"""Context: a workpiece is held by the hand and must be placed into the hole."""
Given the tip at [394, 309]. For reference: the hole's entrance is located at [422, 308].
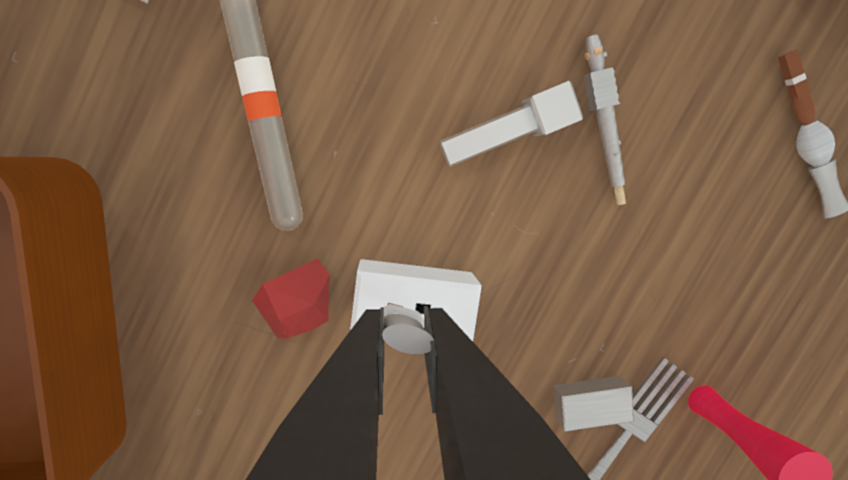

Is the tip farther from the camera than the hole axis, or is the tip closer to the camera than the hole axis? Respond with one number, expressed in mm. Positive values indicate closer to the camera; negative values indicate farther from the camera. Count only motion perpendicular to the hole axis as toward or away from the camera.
3.5
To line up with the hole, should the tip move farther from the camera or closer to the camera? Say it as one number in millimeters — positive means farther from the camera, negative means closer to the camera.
3.5
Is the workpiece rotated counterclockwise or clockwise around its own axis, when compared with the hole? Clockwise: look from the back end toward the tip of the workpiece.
Clockwise
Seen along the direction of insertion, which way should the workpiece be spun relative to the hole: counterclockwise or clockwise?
It should be spun counterclockwise.
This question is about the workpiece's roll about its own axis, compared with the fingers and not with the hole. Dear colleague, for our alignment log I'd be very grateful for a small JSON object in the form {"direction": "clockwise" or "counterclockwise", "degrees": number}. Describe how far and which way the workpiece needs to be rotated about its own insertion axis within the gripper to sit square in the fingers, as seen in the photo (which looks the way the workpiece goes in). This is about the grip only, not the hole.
{"direction": "counterclockwise", "degrees": 15}
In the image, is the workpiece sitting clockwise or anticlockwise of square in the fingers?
clockwise
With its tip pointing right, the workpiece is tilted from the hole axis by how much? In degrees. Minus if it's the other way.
-3
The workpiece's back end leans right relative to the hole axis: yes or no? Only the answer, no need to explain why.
Yes
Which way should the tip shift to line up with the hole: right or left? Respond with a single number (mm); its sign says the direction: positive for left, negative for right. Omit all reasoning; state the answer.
-11.0
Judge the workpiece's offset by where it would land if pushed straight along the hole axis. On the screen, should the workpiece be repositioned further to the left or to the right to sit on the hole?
It should be repositioned further to the right.
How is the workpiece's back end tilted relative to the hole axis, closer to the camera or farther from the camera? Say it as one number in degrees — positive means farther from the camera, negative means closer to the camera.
-11
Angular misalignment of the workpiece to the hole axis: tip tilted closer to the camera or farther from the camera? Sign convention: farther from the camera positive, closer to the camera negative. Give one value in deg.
11
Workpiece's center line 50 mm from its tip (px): [402, 325]
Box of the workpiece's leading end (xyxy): [385, 302, 402, 316]
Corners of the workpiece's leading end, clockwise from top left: [387, 302], [402, 305], [400, 316], [385, 312]
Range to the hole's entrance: 20.0 cm
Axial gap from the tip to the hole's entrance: 6.2 mm
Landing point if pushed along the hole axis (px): [393, 304]
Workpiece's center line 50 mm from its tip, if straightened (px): [396, 361]
